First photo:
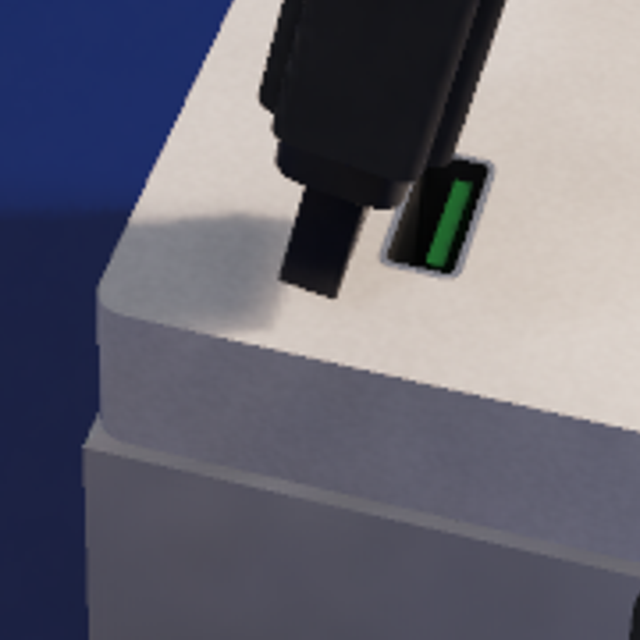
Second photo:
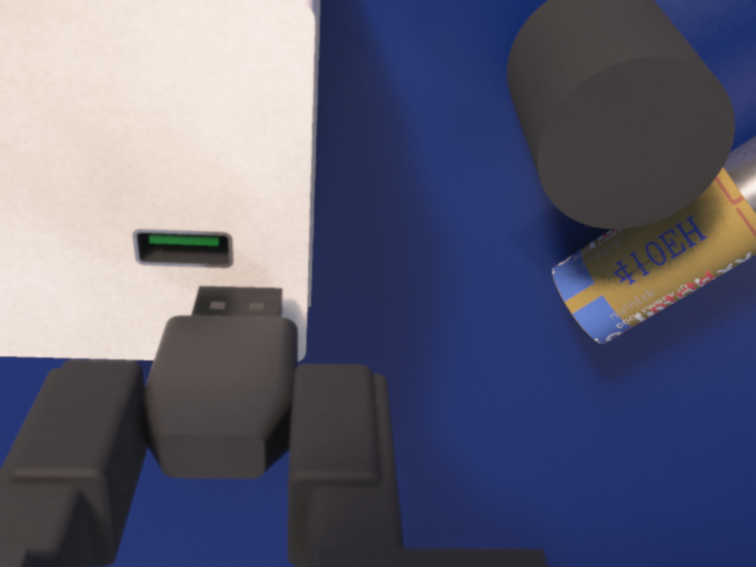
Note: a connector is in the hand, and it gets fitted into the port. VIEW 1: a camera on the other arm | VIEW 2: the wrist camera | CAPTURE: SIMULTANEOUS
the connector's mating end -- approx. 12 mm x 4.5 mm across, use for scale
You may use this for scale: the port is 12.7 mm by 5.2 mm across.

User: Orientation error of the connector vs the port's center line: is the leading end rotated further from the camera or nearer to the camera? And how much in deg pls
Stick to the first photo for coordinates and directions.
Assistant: 1.8 degrees further
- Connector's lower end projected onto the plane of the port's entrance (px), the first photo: (325, 265)
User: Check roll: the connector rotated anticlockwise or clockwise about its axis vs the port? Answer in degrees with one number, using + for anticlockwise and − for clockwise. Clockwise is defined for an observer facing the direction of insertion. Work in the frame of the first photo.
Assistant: 0.6
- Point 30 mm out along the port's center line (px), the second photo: (147, 404)
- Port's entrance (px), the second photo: (183, 248)
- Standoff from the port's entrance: 3 mm
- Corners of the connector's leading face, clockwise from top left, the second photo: (198, 284), (282, 286), (282, 313), (200, 311)
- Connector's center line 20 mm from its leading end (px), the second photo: (226, 379)
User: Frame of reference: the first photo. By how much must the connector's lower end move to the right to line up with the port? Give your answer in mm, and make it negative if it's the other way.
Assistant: 8
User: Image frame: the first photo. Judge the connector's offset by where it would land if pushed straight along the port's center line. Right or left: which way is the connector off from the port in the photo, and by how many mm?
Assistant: Left, 8 mm
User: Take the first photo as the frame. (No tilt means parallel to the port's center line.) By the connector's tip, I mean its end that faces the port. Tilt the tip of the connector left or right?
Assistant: Right
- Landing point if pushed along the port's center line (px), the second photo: (242, 287)
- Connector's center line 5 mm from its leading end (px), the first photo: (341, 190)
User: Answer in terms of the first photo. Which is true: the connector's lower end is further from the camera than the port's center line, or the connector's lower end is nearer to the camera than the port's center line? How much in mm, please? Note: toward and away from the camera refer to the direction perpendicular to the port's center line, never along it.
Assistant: 7 mm nearer
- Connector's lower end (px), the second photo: (241, 299)
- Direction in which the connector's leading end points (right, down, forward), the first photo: [-0.20, 0.66, 0.72]
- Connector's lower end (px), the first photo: (326, 238)
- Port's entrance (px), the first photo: (438, 212)
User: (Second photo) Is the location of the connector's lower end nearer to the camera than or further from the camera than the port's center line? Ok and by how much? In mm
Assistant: 5 mm further
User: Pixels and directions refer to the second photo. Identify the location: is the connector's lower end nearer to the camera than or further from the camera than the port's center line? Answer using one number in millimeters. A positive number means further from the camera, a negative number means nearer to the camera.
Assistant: 5
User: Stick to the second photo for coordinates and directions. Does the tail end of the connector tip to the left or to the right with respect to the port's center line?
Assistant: Left
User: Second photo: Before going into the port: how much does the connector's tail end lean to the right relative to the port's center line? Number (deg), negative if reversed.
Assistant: -1.9
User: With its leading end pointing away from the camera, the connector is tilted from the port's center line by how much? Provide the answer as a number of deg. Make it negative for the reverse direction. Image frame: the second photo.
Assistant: 9.6
